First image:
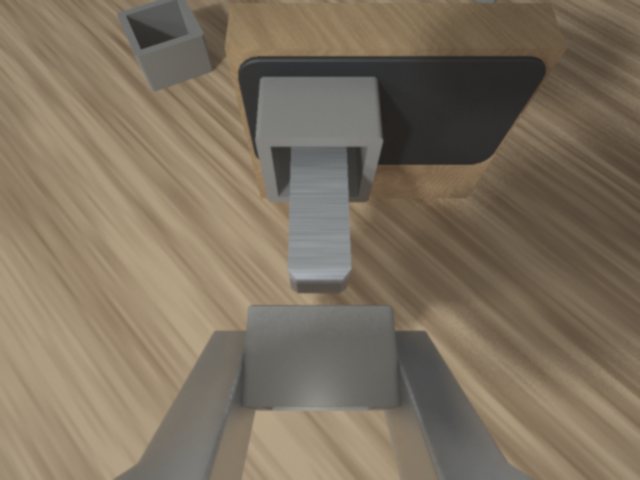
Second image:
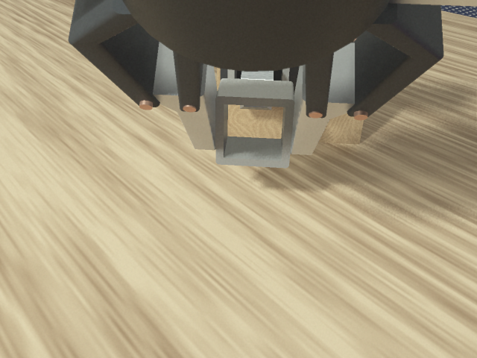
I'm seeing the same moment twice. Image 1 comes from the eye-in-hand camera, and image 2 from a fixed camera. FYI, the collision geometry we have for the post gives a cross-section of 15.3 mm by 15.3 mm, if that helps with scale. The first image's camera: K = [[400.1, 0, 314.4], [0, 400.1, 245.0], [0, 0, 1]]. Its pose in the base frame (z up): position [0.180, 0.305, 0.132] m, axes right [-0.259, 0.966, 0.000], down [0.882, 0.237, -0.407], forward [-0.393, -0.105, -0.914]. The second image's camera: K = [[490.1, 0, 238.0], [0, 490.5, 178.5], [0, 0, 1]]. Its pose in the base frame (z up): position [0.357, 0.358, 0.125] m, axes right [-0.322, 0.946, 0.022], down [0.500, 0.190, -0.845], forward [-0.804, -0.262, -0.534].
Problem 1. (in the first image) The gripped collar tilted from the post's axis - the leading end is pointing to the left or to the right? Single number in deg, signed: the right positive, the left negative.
0
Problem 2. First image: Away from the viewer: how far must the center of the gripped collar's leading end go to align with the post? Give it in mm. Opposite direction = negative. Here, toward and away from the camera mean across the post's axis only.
-5.0
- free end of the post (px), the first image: (319, 286)
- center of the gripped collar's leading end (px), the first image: (319, 321)
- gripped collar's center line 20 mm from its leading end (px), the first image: (320, 405)
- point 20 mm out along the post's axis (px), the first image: (319, 368)
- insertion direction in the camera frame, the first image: [0.00, -0.91, 0.41]
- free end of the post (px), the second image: (256, 96)
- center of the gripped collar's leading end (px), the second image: (255, 113)
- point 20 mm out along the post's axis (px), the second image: (254, 114)
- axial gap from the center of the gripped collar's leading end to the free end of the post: 7.8 mm
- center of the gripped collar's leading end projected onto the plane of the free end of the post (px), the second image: (256, 106)
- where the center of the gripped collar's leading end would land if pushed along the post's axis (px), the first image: (319, 292)
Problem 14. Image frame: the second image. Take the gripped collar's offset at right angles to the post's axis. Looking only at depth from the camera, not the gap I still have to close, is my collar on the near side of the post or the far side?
It's on the far side.
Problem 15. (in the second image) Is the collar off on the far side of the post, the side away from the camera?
Yes
